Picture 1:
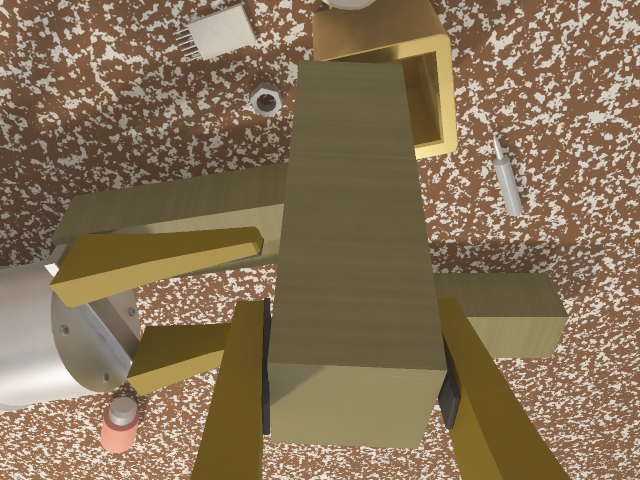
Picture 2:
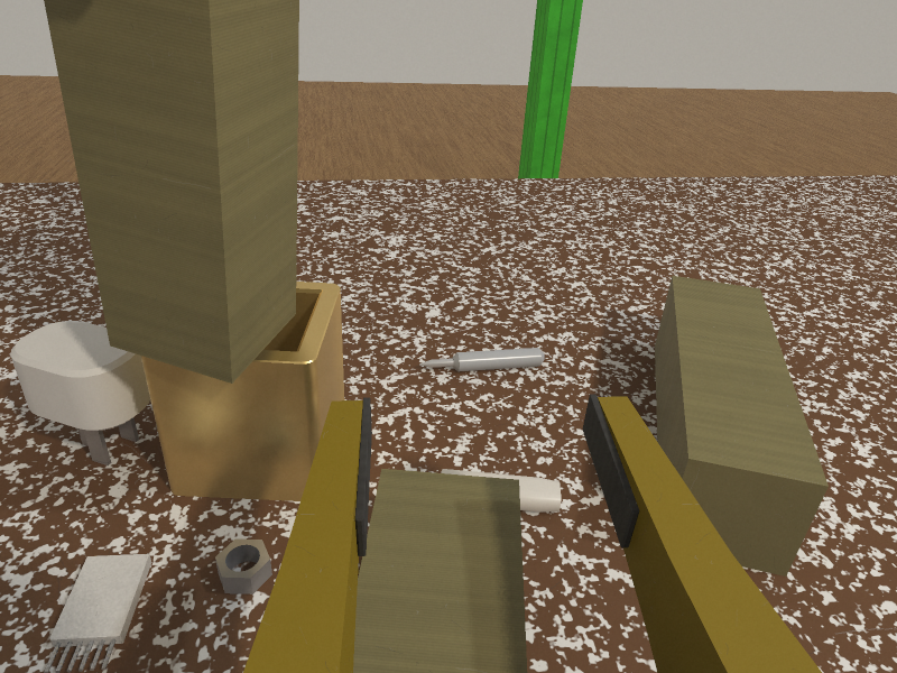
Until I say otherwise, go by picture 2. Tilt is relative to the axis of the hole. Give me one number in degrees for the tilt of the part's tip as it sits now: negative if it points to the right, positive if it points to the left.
+3°
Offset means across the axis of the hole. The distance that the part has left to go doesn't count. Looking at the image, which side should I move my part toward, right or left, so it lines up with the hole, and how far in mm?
Right, 12 mm
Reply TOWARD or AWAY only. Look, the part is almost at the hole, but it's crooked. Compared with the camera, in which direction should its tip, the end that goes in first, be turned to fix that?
TOWARD
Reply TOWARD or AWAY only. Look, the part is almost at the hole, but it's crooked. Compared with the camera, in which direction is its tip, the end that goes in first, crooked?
AWAY
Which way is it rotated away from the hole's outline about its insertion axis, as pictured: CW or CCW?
CW
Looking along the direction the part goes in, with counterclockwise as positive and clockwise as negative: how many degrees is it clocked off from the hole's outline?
-15°
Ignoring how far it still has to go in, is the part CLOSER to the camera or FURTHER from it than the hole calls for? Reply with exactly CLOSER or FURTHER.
CLOSER
